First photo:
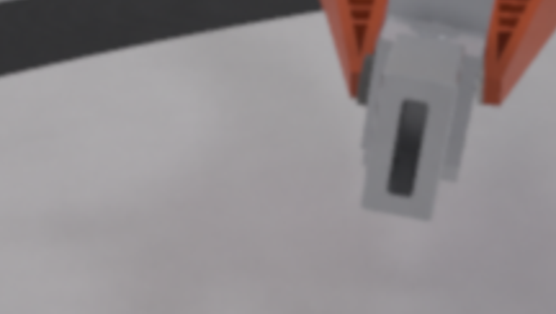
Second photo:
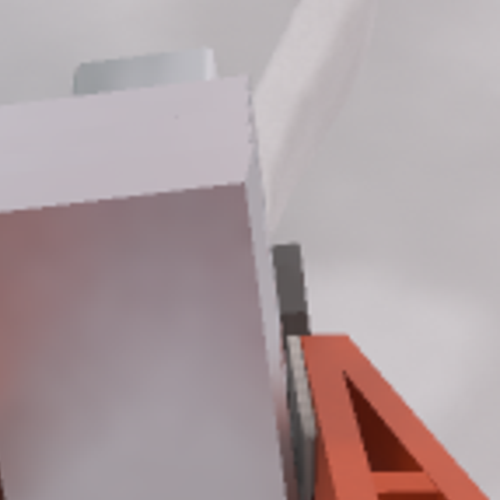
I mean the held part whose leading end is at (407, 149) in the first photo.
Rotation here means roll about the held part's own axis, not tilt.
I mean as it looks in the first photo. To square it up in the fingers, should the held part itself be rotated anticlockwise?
Yes
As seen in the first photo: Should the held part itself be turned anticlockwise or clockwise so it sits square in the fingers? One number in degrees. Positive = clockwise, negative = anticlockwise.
-8
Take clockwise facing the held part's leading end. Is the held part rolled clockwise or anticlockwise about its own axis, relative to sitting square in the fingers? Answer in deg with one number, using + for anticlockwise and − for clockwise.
-8
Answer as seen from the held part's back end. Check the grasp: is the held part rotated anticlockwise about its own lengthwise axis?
Yes
